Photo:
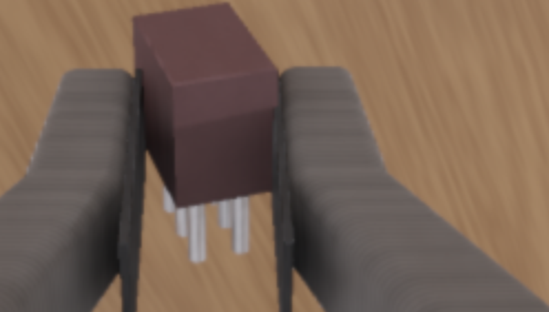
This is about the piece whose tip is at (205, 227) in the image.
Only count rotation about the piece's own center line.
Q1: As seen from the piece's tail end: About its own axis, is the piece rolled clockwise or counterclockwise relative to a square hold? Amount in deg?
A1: Counterclockwise, 17°
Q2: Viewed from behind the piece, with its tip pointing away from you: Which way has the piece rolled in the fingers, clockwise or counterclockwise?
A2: Counterclockwise
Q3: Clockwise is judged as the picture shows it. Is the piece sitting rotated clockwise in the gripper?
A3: No
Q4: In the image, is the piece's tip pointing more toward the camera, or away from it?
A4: Away
